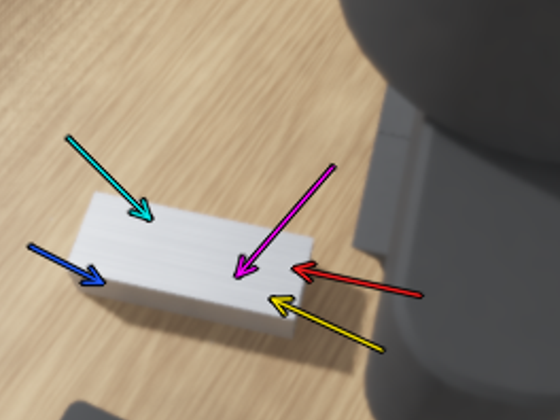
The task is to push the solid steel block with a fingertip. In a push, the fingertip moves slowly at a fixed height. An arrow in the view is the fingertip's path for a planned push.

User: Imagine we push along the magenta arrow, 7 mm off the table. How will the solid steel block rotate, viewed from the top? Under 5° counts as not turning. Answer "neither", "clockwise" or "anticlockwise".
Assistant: clockwise
